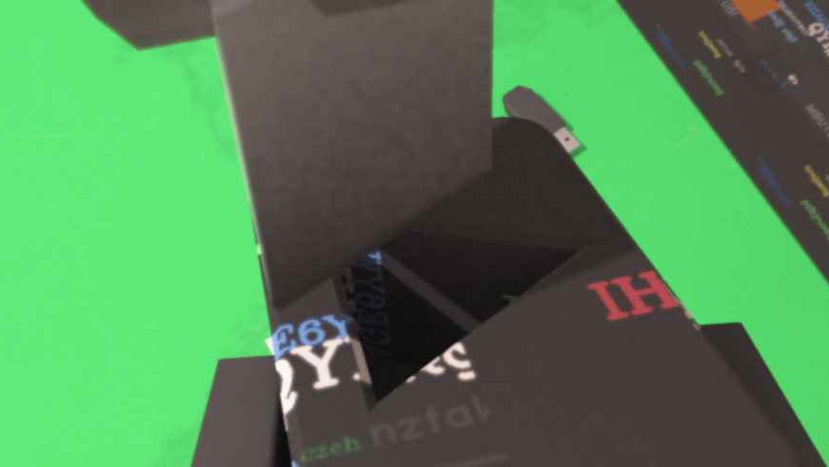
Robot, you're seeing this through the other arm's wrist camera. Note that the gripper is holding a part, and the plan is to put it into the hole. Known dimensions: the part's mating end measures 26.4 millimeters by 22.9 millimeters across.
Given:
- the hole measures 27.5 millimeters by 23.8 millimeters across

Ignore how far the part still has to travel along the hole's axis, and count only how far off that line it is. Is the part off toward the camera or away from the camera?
away from the camera

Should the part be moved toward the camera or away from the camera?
toward the camera

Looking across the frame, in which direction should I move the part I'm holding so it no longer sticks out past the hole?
To the right.

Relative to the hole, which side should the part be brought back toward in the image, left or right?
Right

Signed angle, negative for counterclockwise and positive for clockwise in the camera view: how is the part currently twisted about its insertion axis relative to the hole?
-1.9°

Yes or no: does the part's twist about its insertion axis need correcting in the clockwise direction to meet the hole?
Yes

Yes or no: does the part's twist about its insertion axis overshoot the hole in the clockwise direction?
No
